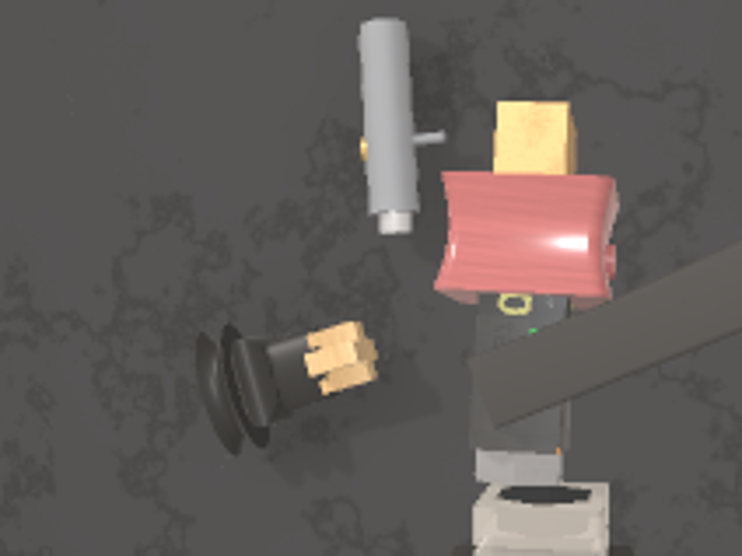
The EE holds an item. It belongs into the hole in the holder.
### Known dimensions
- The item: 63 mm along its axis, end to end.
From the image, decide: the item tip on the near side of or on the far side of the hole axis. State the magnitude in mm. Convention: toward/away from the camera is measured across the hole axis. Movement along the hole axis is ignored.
Can't tell exactly from this view: probably between 4 mm to the near side and 8 mm to the far side. A closer look or another angle would help.
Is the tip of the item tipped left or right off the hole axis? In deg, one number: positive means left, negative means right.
2
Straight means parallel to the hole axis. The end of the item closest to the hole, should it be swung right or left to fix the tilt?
It should be swung right.
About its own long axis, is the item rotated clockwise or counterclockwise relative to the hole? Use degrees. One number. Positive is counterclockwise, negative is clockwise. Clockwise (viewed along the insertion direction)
0
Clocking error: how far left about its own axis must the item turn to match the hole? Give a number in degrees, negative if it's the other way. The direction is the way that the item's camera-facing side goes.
0
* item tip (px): (519, 481)
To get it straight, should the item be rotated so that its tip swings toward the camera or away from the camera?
Away from the camera
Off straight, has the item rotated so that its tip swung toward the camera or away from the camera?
Toward the camera
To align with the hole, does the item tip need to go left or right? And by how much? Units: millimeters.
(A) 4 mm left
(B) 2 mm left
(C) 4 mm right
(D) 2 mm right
C
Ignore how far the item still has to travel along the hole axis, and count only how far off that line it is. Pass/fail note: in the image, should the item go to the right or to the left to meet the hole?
To the right
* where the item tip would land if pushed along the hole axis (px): (519, 494)
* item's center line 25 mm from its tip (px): (527, 336)
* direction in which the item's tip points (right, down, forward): [-0.05, 0.97, -0.24]
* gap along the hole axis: 2 mm
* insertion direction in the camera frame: [-0.01, 0.99, -0.13]
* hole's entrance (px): (544, 494)
